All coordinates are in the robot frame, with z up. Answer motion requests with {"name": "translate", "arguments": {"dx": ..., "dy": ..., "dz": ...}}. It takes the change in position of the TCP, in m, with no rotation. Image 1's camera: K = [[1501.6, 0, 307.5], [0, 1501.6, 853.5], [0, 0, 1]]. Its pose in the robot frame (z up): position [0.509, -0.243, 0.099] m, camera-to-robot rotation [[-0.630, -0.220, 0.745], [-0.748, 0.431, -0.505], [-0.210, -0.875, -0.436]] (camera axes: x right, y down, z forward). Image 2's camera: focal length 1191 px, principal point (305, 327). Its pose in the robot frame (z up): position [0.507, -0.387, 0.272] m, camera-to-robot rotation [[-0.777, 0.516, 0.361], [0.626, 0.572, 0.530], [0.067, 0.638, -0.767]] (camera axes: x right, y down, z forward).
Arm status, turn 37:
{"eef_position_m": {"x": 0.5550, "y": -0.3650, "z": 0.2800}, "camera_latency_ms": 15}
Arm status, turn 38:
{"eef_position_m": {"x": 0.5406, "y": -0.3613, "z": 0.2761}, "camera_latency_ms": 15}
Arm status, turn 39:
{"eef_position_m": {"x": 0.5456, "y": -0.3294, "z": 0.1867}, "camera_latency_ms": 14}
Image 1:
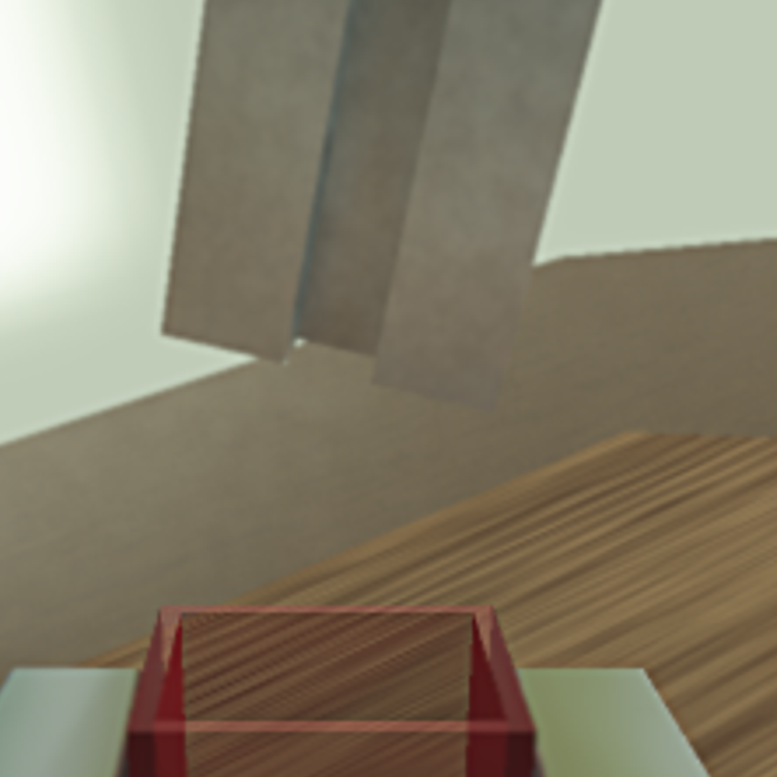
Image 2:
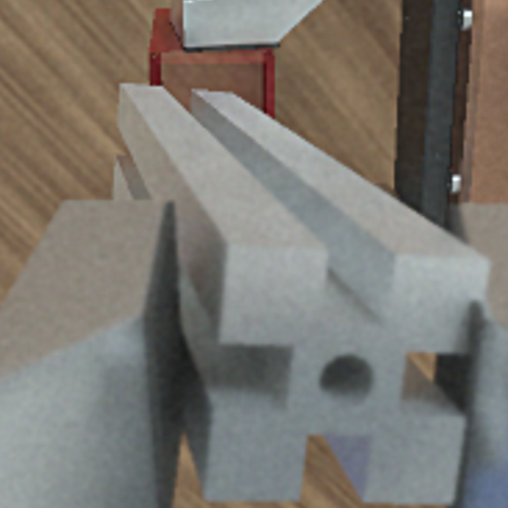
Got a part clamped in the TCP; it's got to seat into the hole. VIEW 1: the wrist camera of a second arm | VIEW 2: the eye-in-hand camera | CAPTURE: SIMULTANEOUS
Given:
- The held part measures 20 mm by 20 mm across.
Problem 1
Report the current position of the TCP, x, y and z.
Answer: {"x": 0.5456, "y": -0.3294, "z": 0.1867}

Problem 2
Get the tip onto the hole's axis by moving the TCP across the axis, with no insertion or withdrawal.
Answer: {"name": "translate", "arguments": {"dx": -0.0049, "dy": 0.0057, "dz": 0.0002}}

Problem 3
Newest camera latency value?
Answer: 14 ms

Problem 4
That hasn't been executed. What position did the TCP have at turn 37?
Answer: {"x": 0.5550, "y": -0.3650, "z": 0.2800}

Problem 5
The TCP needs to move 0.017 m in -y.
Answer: {"name": "translate", "arguments": {"dx": 0.0000, "dy": -0.0170, "dz": 0.0000}}
